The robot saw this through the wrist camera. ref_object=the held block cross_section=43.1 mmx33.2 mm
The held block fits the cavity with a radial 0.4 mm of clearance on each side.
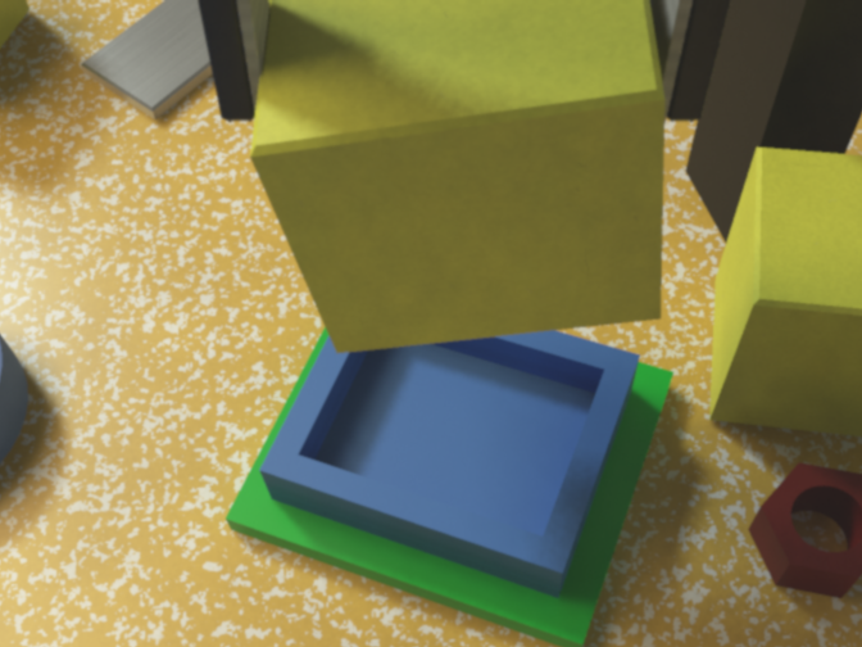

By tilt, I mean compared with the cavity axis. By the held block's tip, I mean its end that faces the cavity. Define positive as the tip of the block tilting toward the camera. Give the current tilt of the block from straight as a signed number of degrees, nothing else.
2.1
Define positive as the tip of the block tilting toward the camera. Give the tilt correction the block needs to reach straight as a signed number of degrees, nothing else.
-2.1
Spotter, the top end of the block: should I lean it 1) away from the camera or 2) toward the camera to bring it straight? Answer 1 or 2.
2
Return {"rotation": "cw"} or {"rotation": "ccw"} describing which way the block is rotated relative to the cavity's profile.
{"rotation": "ccw"}
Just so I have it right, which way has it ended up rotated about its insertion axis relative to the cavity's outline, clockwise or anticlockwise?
Anticlockwise
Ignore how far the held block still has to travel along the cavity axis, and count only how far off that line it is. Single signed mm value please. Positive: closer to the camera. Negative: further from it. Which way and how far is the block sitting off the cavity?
-4
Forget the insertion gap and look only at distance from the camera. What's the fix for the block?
Move it toward the camera.
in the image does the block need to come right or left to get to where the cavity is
left
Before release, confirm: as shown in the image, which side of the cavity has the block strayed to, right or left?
Right
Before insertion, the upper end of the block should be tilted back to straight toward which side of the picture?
Right
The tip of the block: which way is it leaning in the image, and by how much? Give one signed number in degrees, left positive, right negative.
-7.5°
